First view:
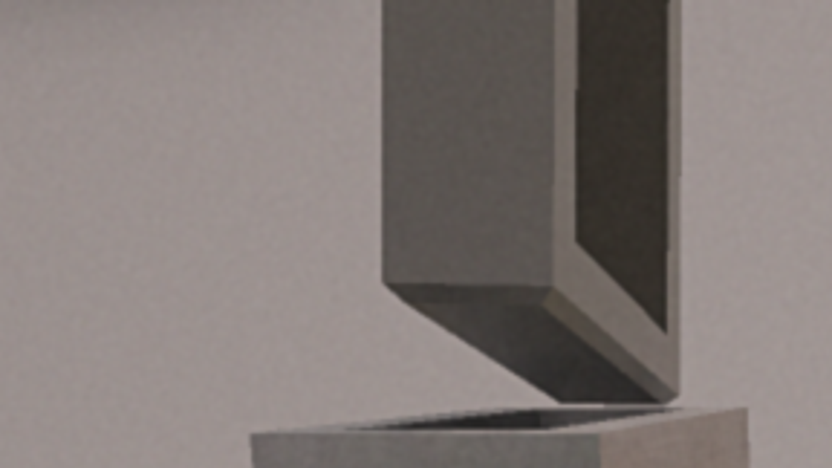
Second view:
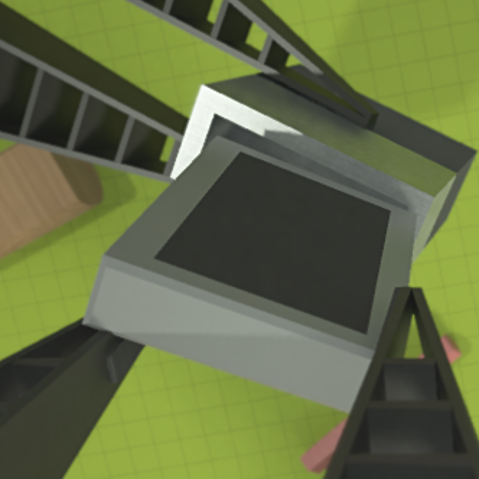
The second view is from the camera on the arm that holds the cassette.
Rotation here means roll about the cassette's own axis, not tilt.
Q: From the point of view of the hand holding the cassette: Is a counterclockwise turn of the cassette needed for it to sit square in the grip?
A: Yes
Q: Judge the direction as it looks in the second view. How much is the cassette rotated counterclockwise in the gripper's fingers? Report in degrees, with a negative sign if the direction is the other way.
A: -24
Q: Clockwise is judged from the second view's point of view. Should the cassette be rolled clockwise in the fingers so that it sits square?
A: No
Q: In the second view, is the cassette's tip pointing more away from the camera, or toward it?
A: Away
